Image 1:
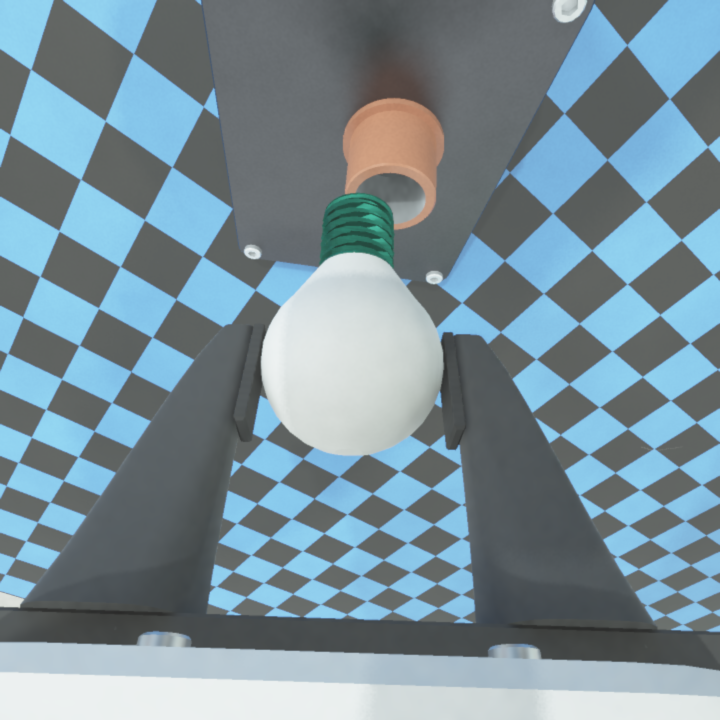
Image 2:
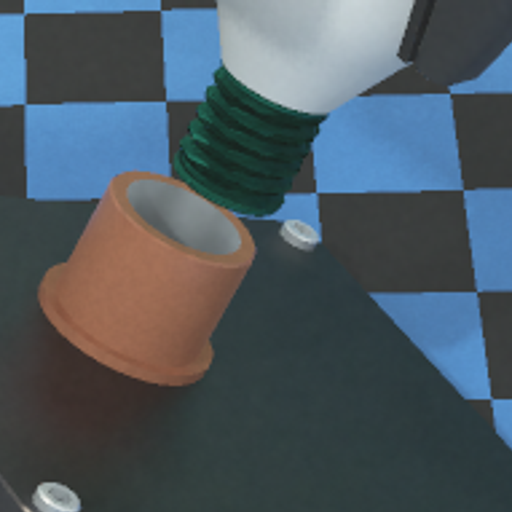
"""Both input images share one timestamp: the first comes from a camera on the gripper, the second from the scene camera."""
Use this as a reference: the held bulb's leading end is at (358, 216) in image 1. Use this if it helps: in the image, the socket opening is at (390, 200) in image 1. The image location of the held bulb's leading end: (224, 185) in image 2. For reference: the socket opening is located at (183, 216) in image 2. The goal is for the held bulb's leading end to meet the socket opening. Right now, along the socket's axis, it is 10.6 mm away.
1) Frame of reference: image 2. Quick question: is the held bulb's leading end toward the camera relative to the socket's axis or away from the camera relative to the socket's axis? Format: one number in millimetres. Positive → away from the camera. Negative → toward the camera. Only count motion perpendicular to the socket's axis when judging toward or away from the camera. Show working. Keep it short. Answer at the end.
Image 2: leading end at (224, 185), socket at (183, 216)
Image 1: leading end at (358, 216), socket at (390, 200)
Let g be the gap along the axis, d the offset away from image 2's camera, and s the offset to the right in image 2
s ≈ 2.9 mm
In image 2 it looks 6.4 mm out along the axis: 0.92 g + 0.39 d = 6.4
In image 1 it looks -7.1 mm across the axis (right is positive): 0.55 d - 0.83 s = -7.1
Solving: g = 10.6 mm, d = -8.5 mm
=> -8.5
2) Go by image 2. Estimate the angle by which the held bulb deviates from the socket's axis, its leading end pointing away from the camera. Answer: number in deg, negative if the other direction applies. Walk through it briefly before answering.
If it were straight, the held bulb would be seen about 68° from end-on
It's seen about 69° from end-on
Its tail end leans 69 - 68 = 1° away from the camera, so its leading end points toward the camera
=> -1
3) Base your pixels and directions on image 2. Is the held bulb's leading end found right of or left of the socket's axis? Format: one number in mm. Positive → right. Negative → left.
+2.9
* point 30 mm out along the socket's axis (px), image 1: (384, 300)
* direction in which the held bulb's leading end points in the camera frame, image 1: [0.03, -0.91, 0.41]
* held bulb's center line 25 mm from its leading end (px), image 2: (304, 29)
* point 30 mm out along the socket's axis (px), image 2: (281, 38)
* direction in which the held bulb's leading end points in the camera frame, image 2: [-0.37, 0.77, 0.52]
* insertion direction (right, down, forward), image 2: [-0.39, 0.75, 0.53]
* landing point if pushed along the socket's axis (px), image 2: (190, 247)
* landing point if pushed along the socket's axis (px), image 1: (361, 182)
